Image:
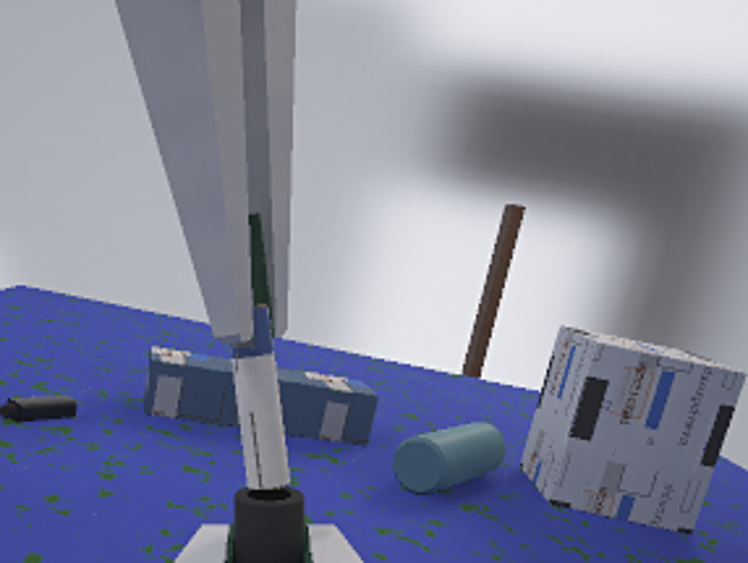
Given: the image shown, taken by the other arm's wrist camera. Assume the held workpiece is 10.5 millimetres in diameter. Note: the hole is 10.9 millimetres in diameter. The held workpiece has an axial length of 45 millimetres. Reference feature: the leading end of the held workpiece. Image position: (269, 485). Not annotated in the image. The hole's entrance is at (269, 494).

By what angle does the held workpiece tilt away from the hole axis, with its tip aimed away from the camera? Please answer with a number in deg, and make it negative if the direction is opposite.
-6
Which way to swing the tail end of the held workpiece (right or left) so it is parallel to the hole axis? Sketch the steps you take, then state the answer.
Tip at (269, 485)
30 mm back along its center line: (254, 364)
If it were straight, that would be at (270, 364)
The difference has a component of 16.8 px left
At about 4.12 px/mm, that's 16.8 / 4.12 = 4.1 mm
Its tail end leans asin(4.1 / 30) = 8° that way, so its tip points right
=> right
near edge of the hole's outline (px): (269, 501)
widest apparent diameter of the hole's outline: 45 px
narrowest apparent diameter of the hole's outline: 13 px
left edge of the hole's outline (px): (246, 494)
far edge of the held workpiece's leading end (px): (269, 482)
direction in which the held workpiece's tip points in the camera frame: [0.12, 0.99, 0.06]
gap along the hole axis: 1.4 mm
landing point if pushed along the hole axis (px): (269, 491)
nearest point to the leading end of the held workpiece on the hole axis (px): (269, 488)
